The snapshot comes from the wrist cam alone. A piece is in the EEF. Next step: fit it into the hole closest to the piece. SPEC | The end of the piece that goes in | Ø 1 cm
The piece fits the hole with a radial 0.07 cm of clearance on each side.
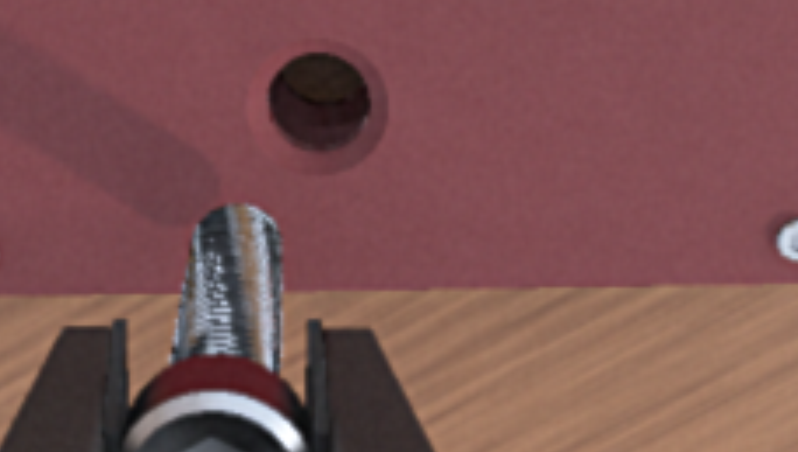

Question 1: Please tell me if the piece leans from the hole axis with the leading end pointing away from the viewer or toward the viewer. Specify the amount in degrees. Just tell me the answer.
Away, 1 deg
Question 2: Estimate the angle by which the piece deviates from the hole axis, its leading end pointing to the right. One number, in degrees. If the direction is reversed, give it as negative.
-3
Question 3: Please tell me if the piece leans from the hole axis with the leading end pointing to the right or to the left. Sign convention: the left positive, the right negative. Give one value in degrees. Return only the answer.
3
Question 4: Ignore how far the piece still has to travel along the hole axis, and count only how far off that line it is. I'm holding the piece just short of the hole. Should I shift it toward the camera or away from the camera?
I should shift it toward the camera.
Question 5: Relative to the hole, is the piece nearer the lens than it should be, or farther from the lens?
Farther
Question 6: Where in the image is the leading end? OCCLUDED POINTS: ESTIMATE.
[236, 245]
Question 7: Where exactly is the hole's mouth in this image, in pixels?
[317, 108]
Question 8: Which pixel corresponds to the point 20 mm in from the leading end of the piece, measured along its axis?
[230, 314]
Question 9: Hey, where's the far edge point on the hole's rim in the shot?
[308, 157]
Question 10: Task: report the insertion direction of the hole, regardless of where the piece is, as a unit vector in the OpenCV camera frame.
[0.07, -0.30, 0.95]
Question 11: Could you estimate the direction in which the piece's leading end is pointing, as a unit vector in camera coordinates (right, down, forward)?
[0.02, -0.29, 0.96]
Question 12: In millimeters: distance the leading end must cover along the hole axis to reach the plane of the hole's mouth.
6.6 mm
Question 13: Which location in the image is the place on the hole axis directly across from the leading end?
[315, 125]
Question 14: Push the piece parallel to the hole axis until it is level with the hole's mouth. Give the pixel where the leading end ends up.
[241, 225]
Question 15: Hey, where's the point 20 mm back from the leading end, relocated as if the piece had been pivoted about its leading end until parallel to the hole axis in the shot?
[220, 317]
